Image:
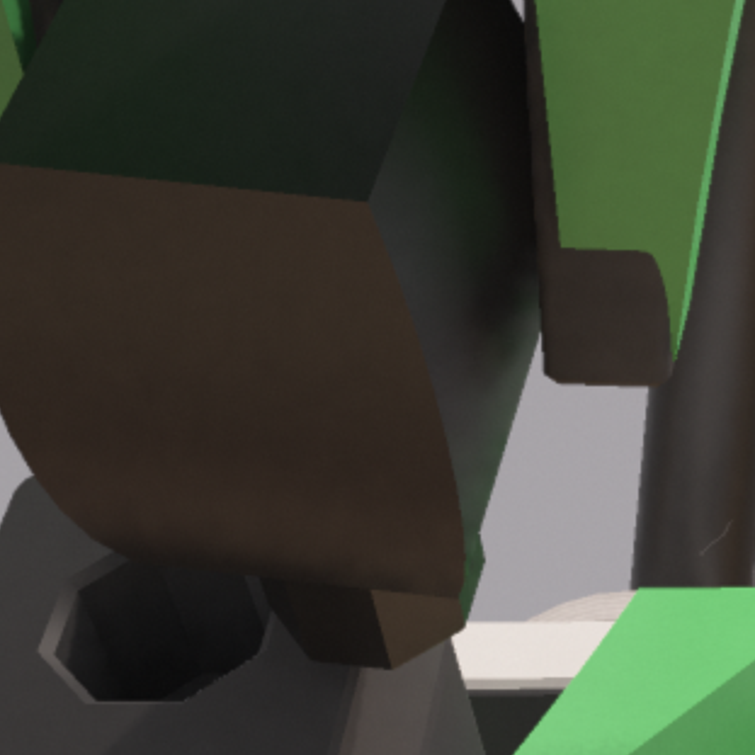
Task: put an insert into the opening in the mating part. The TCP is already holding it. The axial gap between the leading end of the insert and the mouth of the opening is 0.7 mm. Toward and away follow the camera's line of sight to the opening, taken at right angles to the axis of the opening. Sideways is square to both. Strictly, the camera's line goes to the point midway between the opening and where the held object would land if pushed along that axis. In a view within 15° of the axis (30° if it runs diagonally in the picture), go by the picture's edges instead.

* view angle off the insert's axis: 37.6°
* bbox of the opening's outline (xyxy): [54, 538, 272, 694]

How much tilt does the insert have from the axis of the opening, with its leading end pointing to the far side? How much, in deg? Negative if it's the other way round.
6.8
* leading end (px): (379, 588)

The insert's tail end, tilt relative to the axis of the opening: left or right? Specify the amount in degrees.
1.0° right
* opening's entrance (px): (163, 614)
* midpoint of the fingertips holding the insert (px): (351, 336)
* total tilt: 6.9°
